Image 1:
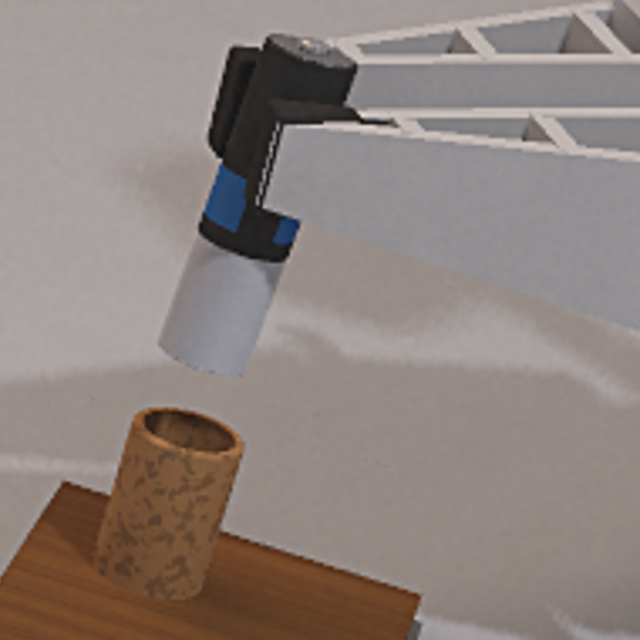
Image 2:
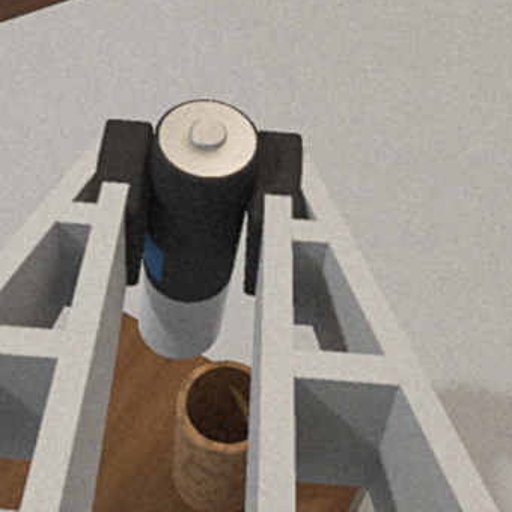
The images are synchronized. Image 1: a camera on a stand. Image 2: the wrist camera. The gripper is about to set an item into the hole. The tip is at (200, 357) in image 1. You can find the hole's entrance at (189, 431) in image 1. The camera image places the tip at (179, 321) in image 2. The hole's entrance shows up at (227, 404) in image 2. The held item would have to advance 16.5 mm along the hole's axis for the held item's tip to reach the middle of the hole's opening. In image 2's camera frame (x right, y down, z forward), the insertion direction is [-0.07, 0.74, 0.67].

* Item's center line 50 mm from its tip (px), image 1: (312, 50)
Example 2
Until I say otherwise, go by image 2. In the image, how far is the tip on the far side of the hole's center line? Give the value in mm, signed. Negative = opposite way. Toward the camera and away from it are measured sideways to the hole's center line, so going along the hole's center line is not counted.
5.2
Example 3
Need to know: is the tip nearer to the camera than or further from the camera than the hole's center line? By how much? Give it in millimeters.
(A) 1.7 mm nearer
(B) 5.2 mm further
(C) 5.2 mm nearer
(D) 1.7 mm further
B
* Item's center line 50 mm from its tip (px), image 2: (207, 137)
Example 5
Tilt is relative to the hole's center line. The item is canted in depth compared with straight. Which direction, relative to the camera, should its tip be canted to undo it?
Toward the camera
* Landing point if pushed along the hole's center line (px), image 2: (176, 372)
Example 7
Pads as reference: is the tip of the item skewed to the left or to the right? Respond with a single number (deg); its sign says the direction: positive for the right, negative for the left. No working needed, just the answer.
-4
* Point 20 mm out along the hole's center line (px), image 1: (223, 315)
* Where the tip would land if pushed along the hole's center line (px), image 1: (172, 453)
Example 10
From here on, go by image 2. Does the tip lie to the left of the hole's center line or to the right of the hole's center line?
Left
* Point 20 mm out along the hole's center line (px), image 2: (235, 343)
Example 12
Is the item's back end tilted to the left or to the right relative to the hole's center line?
Right
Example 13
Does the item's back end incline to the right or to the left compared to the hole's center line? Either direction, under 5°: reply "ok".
ok
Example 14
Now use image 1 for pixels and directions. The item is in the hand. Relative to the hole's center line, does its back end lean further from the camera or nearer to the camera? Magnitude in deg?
Further, 4°
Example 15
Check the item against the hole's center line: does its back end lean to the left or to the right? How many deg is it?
Right, 3°
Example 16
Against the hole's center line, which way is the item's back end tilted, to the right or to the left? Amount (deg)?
Right, 3°
